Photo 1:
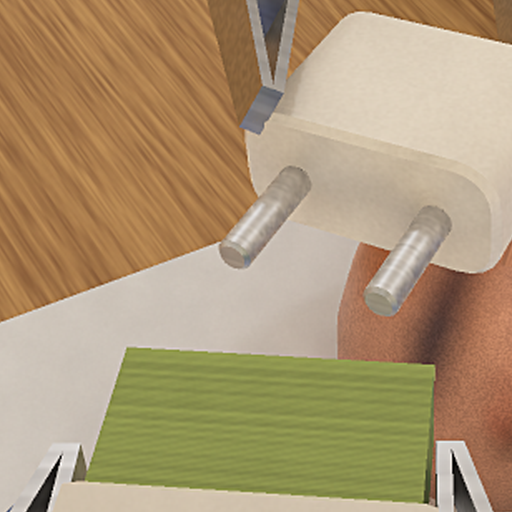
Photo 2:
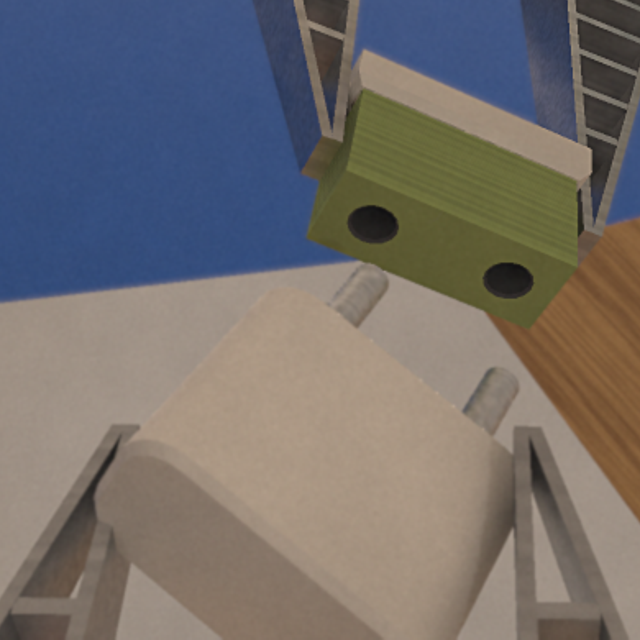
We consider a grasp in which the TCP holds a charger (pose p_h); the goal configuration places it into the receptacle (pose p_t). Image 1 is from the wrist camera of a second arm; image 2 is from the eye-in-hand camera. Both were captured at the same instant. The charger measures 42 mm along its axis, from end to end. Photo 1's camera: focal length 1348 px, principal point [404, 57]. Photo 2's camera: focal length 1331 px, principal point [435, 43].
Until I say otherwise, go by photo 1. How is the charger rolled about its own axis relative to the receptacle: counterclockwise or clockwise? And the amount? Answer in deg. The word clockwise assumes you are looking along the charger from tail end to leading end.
clockwise, 2°

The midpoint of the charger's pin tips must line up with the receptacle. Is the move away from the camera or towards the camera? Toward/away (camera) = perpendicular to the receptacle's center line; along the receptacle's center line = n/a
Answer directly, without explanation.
away

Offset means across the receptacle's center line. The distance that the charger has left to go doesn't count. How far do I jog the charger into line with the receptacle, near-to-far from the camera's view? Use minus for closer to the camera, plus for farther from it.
+2.2 mm

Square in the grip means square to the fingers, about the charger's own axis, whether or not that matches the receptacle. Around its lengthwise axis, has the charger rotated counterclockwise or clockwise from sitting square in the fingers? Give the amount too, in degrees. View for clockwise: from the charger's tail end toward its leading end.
clockwise, 31°

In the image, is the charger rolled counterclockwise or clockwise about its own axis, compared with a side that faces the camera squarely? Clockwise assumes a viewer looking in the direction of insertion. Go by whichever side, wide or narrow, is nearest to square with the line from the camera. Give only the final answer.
clockwise

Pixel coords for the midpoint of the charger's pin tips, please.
[303, 280]

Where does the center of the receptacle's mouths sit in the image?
[283, 396]

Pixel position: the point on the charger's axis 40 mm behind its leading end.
[447, 88]

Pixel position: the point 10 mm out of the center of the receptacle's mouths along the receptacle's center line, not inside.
[296, 324]

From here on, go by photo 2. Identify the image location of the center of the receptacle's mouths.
[441, 253]

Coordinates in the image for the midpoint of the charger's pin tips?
[438, 328]

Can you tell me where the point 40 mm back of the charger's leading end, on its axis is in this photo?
[262, 581]

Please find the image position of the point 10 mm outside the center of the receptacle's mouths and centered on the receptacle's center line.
[435, 311]

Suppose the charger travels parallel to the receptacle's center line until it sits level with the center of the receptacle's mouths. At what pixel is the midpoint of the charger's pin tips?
[447, 241]

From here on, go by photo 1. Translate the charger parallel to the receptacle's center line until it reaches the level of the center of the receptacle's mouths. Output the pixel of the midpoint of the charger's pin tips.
[284, 382]
